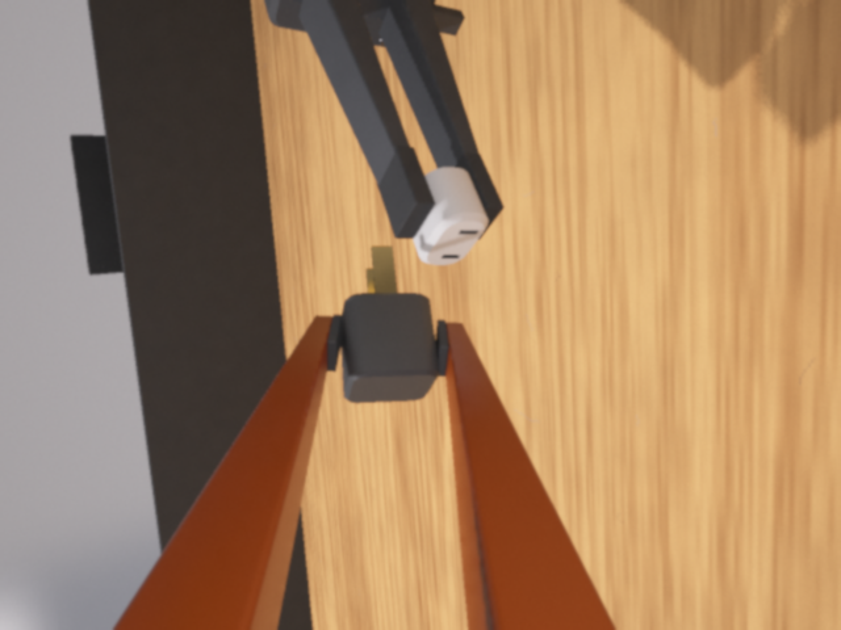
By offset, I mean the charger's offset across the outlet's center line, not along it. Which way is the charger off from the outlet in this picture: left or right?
left
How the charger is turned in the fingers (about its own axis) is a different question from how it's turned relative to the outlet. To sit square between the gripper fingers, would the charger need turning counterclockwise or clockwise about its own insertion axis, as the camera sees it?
Counterclockwise
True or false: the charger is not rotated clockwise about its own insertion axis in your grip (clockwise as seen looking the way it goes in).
False
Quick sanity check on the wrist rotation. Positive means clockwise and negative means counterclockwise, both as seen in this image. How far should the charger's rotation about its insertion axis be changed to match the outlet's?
13°
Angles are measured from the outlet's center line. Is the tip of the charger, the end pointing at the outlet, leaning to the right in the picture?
Yes
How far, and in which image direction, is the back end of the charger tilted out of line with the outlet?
10° to the left
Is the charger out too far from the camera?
No
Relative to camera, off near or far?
Near
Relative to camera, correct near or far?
Far
